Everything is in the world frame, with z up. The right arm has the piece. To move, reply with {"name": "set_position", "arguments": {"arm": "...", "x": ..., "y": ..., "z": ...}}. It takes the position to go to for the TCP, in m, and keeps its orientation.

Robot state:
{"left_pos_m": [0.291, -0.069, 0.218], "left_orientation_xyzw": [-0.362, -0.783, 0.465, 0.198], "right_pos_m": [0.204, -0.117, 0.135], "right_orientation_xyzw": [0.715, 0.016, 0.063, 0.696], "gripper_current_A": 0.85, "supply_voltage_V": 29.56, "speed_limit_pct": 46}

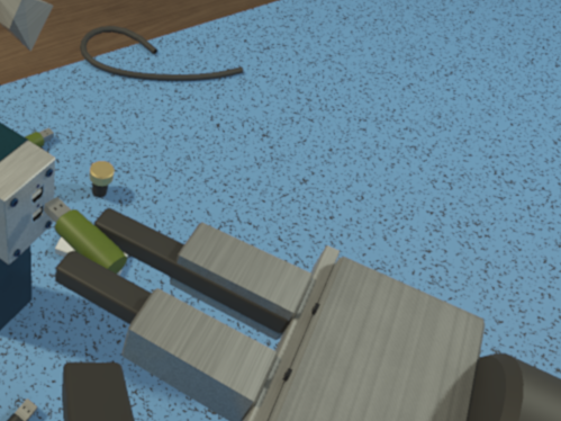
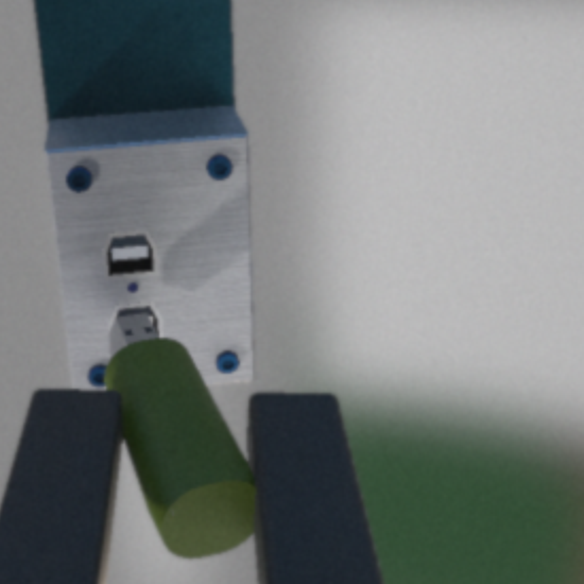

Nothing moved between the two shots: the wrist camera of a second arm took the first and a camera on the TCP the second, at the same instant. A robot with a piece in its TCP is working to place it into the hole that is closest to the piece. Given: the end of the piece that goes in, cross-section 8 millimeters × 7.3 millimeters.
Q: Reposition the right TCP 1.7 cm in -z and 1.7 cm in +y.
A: {"name": "set_position", "arguments": {"arm": "right", "x": 0.204, "y": -0.100, "z": 0.118}}
